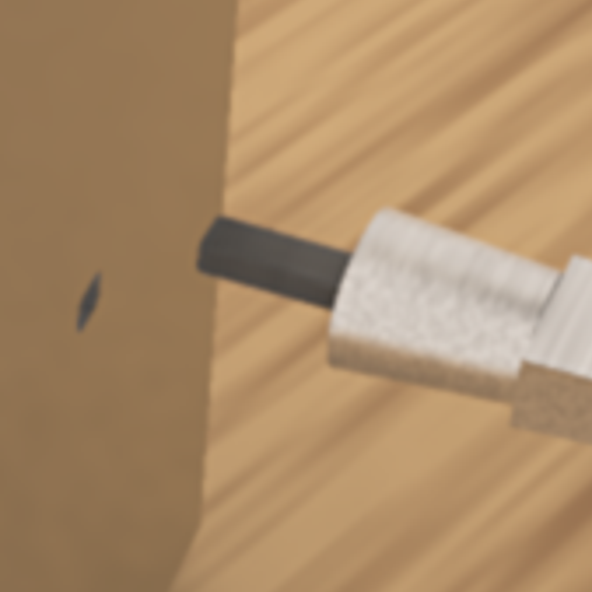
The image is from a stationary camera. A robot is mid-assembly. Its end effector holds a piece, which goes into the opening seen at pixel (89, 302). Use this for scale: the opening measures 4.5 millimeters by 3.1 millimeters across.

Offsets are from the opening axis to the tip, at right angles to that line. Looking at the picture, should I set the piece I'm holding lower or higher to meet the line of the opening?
lower
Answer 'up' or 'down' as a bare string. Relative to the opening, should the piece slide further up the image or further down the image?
down
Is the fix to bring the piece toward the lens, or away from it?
Away from the lens, 9.3 mm.
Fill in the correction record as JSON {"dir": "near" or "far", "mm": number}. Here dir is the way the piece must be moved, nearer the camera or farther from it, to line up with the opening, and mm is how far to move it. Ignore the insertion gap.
{"dir": "far", "mm": 9.3}
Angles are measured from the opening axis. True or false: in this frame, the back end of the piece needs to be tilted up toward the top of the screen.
True
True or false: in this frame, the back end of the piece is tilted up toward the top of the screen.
False
